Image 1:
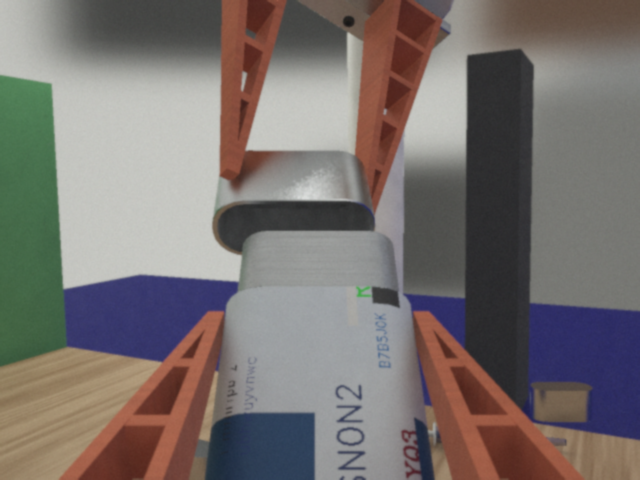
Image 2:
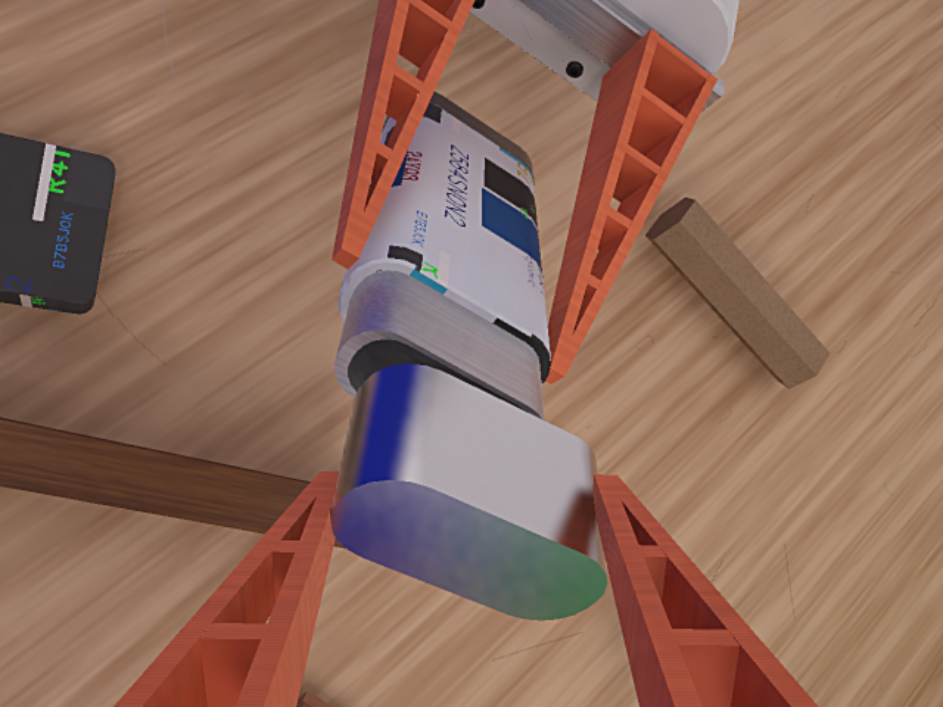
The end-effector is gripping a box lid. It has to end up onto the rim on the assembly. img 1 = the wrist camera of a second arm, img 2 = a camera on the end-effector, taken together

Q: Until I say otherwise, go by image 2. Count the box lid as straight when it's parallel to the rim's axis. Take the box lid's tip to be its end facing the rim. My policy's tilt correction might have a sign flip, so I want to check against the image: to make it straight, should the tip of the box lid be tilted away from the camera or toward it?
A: The tip should be tilted away from the camera.
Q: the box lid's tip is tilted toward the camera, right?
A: yes
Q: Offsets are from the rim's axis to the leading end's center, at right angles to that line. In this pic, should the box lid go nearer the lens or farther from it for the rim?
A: Nearer
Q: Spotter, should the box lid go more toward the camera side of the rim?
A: Yes
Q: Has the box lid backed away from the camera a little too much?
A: Yes
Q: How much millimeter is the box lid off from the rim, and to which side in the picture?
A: 6 mm to the right
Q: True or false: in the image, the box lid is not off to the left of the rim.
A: True
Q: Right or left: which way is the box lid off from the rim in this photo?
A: It's off to the right.
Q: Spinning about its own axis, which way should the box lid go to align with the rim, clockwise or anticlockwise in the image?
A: It should go clockwise.
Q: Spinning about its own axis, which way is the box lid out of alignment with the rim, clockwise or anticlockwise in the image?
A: It's out anticlockwise.
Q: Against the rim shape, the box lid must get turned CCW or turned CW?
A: CW
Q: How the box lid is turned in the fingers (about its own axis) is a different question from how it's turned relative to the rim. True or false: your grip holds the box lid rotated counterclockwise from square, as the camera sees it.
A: False
